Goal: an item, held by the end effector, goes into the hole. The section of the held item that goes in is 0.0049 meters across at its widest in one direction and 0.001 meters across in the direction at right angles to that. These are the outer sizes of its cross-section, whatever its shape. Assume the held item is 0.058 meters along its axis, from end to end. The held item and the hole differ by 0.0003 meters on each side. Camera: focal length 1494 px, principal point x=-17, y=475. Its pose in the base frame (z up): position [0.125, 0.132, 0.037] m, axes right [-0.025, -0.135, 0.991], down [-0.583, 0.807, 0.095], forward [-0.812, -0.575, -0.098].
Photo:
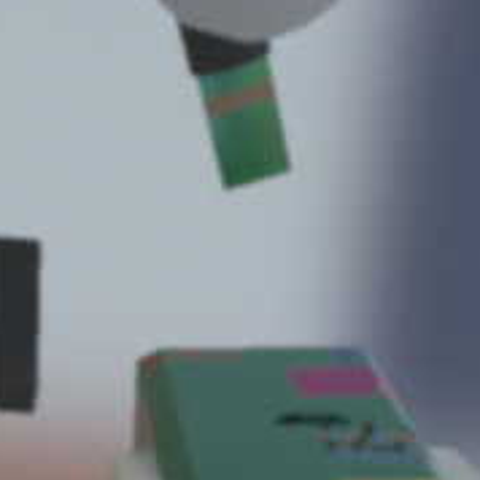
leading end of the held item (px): x=256, y=178
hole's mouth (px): x=309, y=418
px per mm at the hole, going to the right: 15.1
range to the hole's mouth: 10.3 cm
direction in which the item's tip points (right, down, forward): [0.30, 0.78, 0.55]
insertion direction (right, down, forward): [0.01, 0.89, 0.45]
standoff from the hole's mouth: 1.34 cm
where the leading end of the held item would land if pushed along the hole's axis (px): x=243, y=356

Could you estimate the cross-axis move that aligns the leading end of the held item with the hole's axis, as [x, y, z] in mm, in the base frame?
[5.1, 9.3, 4.1]

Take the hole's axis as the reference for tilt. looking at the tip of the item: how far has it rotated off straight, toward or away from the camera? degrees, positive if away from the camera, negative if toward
+11°

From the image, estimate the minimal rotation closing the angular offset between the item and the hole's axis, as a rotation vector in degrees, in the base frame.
[-8, -14, -10]

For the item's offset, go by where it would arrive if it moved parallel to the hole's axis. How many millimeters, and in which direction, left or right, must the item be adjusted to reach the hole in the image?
4.9 mm, right

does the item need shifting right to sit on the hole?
yes

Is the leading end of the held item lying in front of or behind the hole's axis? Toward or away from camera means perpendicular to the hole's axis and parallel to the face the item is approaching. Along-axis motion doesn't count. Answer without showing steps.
behind

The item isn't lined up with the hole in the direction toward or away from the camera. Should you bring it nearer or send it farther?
Nearer

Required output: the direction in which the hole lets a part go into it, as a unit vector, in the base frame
[-0.89, 0.46, 0.05]
